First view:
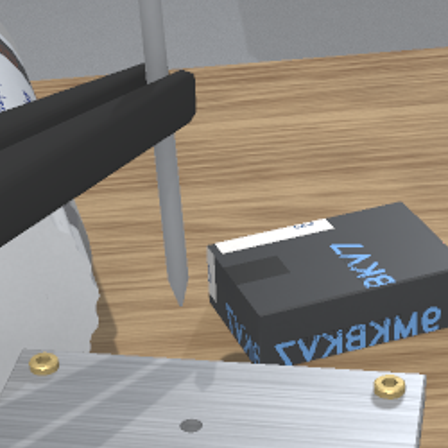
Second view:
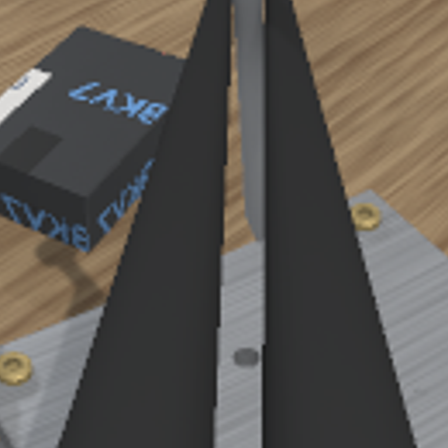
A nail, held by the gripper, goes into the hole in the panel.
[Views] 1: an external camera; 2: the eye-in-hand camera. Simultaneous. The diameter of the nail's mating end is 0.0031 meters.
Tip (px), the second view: (259, 242)
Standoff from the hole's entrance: 23.8 mm
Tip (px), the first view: (181, 305)
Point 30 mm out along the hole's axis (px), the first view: (181, 263)
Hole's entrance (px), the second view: (246, 357)
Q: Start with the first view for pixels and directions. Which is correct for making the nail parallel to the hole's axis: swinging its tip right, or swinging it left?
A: Left
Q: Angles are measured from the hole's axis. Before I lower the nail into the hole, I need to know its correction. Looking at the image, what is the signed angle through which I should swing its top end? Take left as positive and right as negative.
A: -2°
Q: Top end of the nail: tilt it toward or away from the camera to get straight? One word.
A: toward
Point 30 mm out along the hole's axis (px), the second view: (251, 196)
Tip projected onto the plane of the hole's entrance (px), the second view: (255, 366)
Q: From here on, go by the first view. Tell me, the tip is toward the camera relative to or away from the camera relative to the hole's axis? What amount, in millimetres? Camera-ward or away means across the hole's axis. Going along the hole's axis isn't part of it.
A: Toward, 1.9 mm
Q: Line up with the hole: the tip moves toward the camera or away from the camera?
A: Away
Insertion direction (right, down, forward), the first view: [0.09, 0.82, 0.56]
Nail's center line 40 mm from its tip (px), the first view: (155, 52)
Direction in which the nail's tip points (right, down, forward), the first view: [0.12, 0.84, 0.52]
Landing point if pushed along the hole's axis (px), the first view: (189, 432)
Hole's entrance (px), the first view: (191, 425)
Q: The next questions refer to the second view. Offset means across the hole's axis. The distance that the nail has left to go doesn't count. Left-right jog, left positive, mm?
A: 1.1 mm
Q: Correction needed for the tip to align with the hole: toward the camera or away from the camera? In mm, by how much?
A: Away, 1.6 mm
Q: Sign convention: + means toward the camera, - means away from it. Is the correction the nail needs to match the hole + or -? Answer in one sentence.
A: The correction is -.
